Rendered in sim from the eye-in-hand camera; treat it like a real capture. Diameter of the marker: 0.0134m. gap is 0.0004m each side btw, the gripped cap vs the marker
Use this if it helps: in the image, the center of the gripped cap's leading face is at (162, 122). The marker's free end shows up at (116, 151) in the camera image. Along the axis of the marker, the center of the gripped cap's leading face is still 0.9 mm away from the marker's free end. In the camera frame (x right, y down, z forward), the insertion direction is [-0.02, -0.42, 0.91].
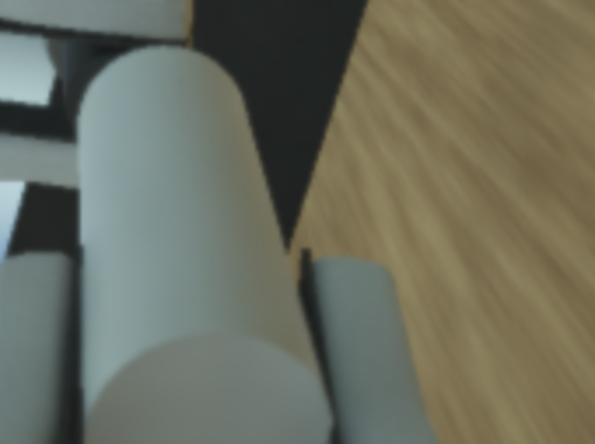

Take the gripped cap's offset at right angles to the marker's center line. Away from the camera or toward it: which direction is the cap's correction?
Away from the camera.
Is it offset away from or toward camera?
Toward
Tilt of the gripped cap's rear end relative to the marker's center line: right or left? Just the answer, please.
right
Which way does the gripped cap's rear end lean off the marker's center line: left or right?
right
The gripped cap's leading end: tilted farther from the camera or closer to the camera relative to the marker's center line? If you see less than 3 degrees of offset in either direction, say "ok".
farther
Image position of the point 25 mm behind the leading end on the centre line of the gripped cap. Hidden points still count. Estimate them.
(180, 244)
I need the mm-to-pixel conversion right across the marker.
9.6
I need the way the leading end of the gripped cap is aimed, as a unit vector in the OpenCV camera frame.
[-0.06, -0.34, 0.94]
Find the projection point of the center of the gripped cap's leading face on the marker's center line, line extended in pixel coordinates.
(116, 156)
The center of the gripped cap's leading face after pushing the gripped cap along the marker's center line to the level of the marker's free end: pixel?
(161, 117)
